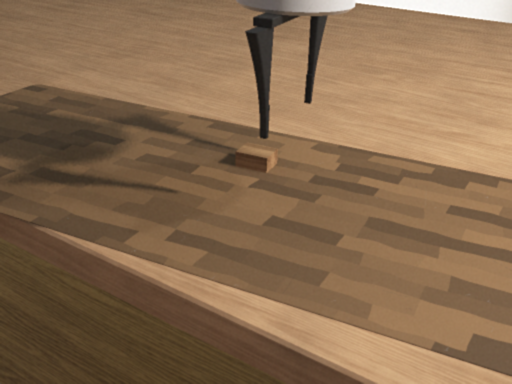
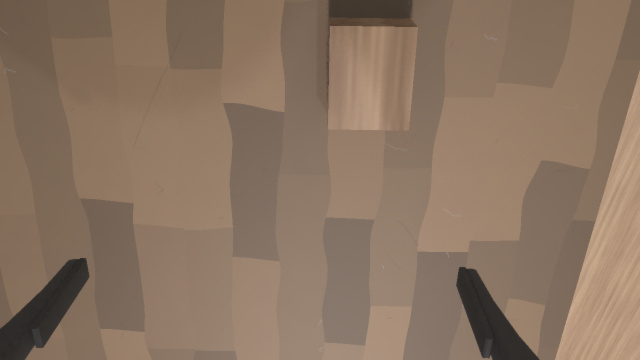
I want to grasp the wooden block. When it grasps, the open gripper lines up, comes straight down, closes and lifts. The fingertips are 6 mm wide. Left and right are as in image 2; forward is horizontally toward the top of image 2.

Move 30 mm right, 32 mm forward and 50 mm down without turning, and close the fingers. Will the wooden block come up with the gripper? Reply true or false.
true

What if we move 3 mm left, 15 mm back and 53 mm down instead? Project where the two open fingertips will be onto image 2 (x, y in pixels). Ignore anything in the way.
(146, 214) and (408, 220)

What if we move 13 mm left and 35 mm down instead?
(90, 199) and (387, 206)

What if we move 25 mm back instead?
(105, 347) and (447, 354)

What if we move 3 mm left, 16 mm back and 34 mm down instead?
(130, 246) and (417, 253)

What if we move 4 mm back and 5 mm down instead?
(99, 268) and (450, 276)

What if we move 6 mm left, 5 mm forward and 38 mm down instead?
(114, 179) and (410, 186)

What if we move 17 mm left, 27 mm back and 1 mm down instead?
(45, 349) and (381, 357)
